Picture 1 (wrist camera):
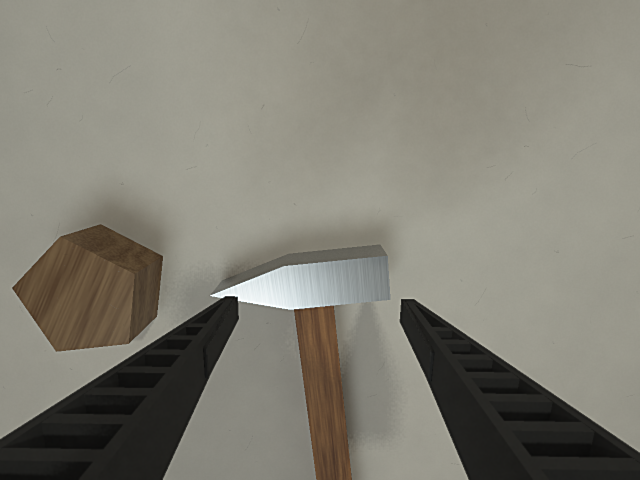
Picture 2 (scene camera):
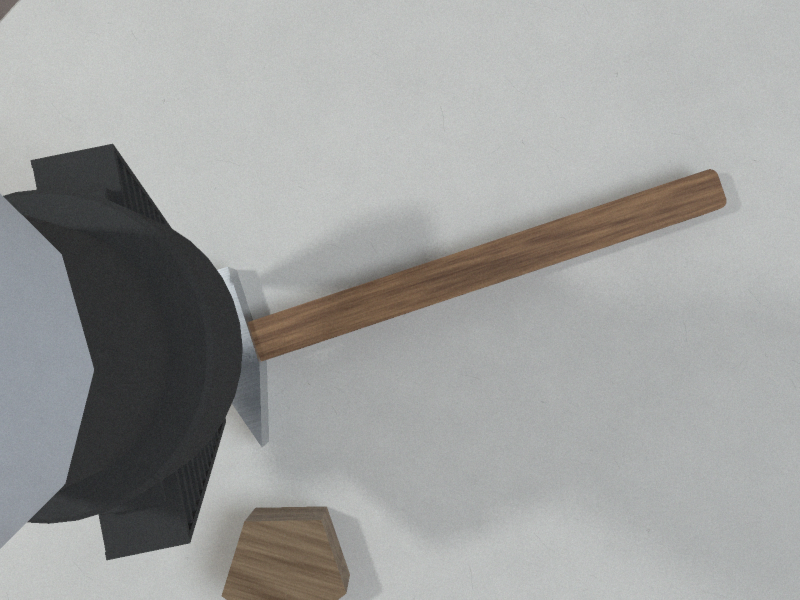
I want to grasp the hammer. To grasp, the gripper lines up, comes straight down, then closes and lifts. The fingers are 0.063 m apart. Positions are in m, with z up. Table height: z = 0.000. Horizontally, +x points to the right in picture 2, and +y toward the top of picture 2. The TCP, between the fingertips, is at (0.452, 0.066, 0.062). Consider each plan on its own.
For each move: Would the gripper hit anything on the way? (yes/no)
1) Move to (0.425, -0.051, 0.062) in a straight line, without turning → no
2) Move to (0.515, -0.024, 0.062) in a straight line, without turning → no
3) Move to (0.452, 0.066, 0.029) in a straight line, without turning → no
